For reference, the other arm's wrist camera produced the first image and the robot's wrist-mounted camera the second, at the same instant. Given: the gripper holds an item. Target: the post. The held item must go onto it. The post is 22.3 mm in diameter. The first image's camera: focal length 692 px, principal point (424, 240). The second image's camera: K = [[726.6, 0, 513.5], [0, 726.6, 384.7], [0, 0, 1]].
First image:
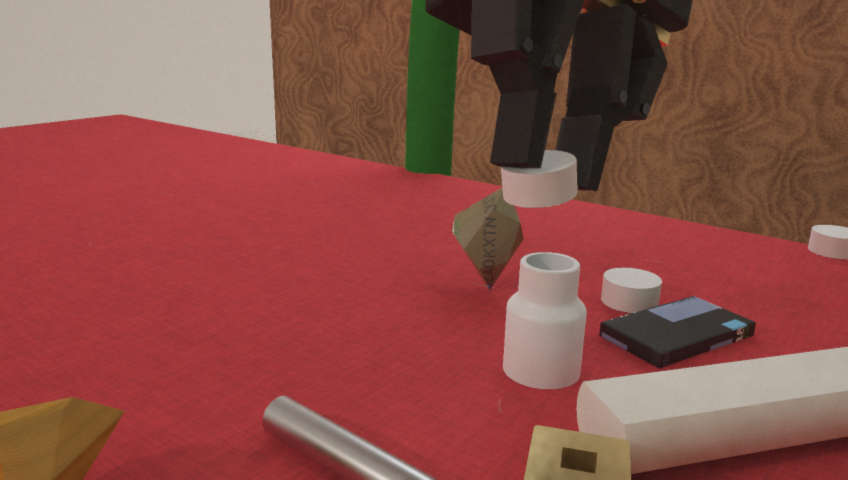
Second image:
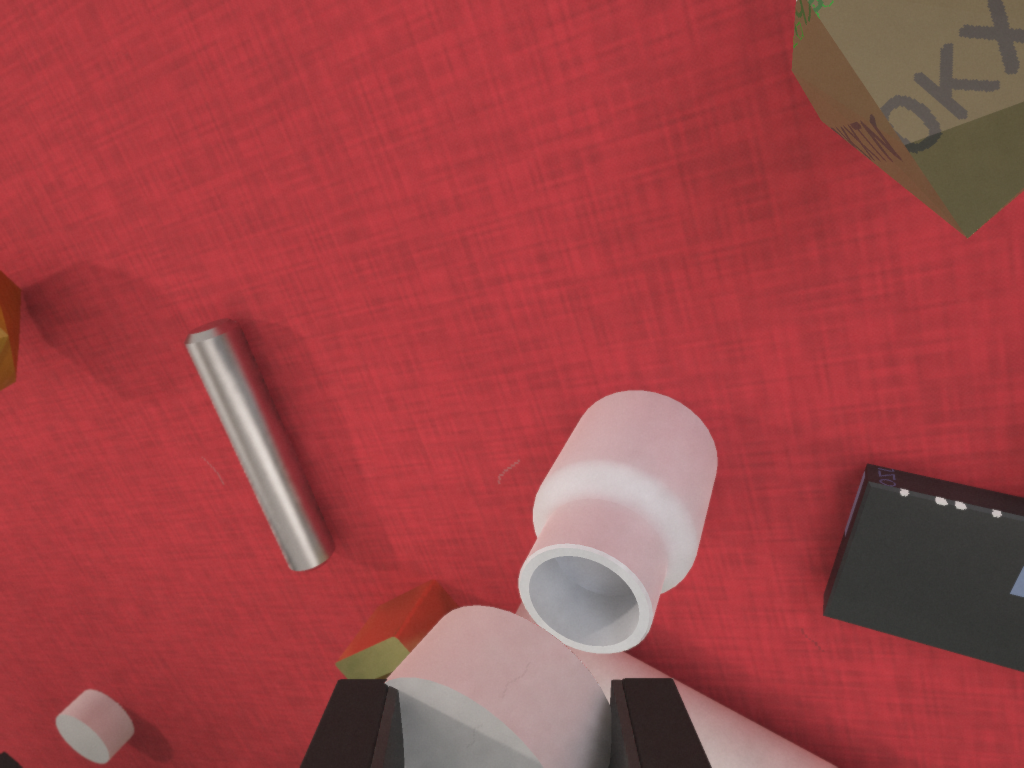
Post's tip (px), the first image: (550, 261)
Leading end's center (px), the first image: (540, 194)
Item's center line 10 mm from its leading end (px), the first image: (538, 169)
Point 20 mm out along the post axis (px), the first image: (554, 210)
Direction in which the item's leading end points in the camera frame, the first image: [0.12, 0.91, 0.40]
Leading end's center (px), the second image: (519, 693)
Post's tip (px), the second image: (582, 602)
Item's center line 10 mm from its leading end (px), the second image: (476, 754)
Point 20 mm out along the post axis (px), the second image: (541, 702)
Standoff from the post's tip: 24.8 mm
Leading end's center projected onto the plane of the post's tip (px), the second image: (575, 568)
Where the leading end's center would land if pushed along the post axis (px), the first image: (535, 257)
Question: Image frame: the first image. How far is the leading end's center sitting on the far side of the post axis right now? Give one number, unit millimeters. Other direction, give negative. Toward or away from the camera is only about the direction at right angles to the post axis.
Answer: +3.8
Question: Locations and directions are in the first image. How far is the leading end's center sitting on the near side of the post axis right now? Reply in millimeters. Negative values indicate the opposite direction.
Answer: -3.8
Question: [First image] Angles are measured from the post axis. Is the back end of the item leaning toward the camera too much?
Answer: Yes
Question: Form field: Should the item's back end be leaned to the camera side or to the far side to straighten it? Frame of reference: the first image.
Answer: The back end should be leaned 6° to the far side.
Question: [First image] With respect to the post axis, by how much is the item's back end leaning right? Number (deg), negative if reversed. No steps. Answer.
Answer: -7
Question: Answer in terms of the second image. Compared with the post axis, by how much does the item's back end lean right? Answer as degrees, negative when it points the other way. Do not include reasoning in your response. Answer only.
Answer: -9
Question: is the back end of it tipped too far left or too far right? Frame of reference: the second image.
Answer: left
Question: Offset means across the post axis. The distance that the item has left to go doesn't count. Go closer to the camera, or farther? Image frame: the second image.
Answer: Farther.
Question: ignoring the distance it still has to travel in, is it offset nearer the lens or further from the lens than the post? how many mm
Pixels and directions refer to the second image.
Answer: nearer the lens, 6.1 mm
